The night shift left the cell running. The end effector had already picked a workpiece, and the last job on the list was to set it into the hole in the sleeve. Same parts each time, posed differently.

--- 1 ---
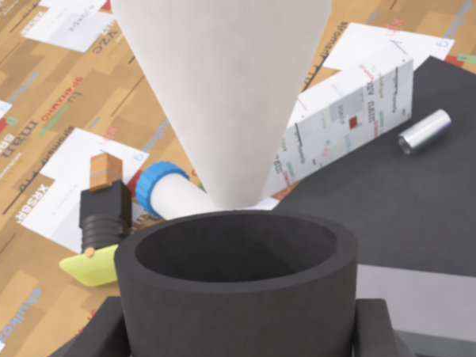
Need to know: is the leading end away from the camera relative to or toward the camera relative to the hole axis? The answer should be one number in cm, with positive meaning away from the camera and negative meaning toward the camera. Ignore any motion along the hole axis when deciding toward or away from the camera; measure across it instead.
0.0

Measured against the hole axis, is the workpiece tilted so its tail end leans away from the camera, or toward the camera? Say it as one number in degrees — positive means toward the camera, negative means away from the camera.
0
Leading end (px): (235, 203)

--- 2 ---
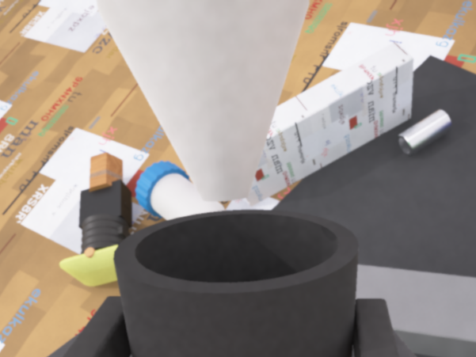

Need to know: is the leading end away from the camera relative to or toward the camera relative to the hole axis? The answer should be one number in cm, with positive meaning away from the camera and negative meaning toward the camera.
0.0

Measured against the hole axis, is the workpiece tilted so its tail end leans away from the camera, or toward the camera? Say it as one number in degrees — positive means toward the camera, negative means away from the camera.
-8
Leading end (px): (225, 198)

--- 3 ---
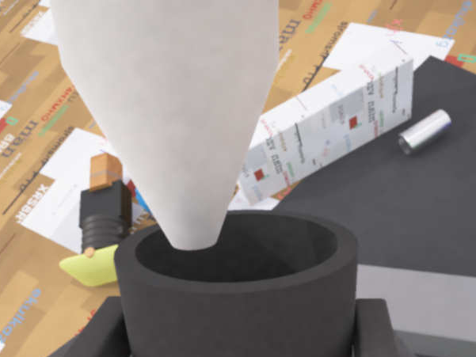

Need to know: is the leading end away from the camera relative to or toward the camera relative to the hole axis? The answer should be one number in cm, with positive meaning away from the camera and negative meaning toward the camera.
0.0

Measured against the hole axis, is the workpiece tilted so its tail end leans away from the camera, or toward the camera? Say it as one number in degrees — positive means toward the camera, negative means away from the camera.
0
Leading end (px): (194, 242)

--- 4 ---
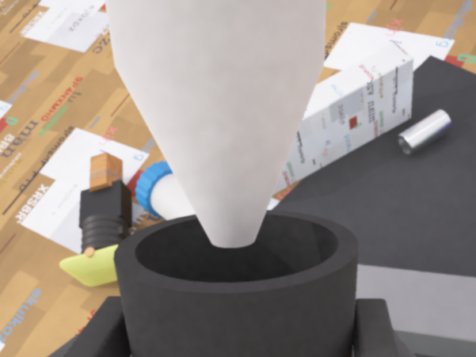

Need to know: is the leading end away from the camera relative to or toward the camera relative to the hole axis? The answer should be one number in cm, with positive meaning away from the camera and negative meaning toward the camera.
0.0

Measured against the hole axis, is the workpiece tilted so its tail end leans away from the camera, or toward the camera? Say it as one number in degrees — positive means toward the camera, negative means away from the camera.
0
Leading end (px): (233, 240)

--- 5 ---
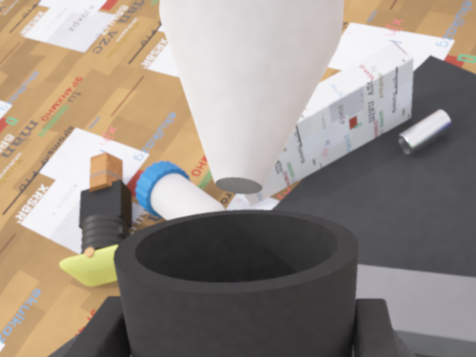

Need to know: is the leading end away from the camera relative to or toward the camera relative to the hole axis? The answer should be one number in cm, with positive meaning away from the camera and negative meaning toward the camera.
-0.2

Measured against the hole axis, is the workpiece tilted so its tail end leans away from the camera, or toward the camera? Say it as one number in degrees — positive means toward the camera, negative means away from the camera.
-33
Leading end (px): (238, 186)

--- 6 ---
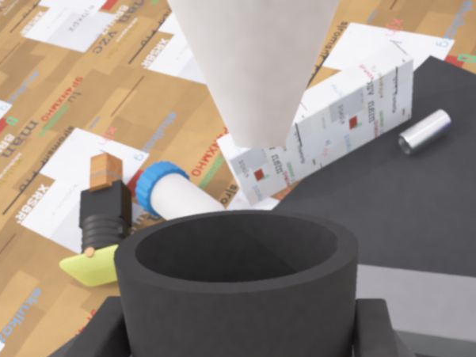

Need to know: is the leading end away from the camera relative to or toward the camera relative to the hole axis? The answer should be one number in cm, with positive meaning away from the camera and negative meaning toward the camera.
-0.3

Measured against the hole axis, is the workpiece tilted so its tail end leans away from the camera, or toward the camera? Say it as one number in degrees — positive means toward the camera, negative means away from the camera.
0
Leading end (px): (260, 144)
